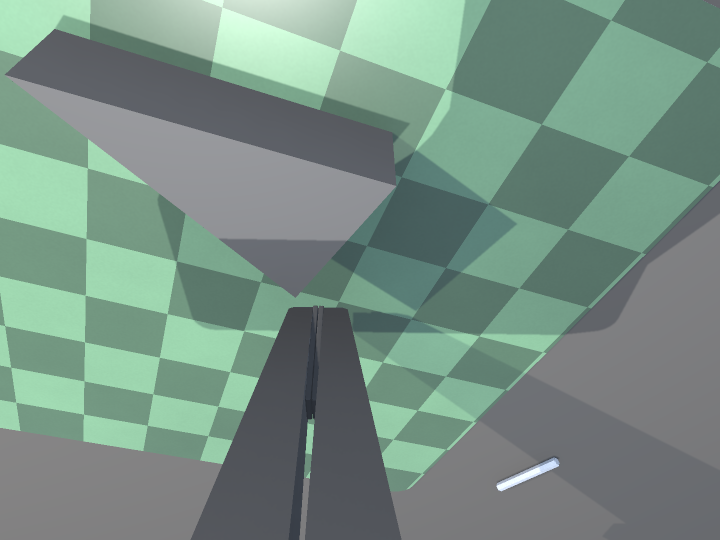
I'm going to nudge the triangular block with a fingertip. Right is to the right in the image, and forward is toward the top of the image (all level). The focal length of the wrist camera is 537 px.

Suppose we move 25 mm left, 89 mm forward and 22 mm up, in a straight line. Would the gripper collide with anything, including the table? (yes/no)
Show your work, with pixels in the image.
Path of the gripper's tip: (319, 316) to (110, 34)
Height above the table: 11 mm to 32 mm
After 16 mm, a finger hits the triangular block at (293, 295).
Answer: yes

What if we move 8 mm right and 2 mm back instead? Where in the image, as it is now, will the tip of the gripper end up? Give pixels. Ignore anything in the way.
(345, 320)

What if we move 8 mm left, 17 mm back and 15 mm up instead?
(290, 394)

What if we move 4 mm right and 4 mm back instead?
(332, 324)

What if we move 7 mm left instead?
(296, 316)
